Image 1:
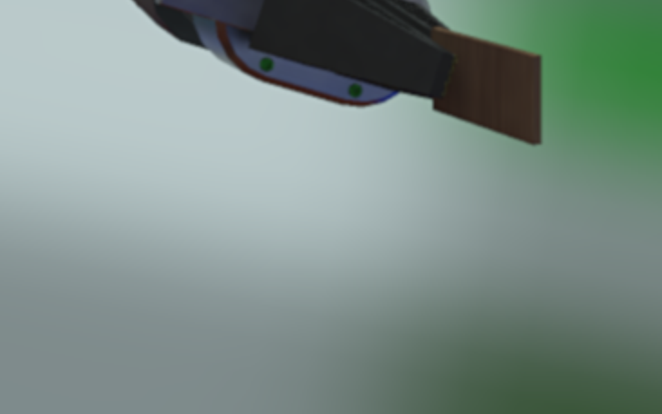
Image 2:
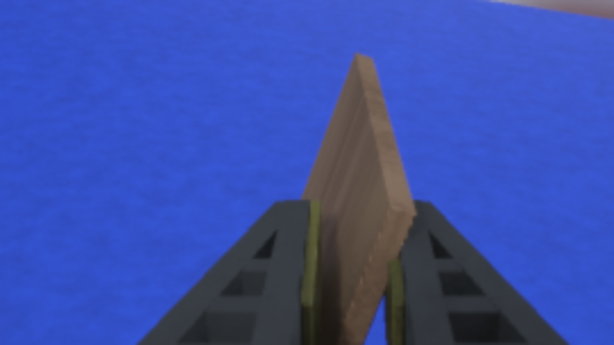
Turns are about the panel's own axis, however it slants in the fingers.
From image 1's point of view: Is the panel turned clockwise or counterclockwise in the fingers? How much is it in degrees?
counterclockwise, 20°
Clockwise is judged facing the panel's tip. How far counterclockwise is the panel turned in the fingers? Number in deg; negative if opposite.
20
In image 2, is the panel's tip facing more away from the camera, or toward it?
away
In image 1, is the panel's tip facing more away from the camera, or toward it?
toward
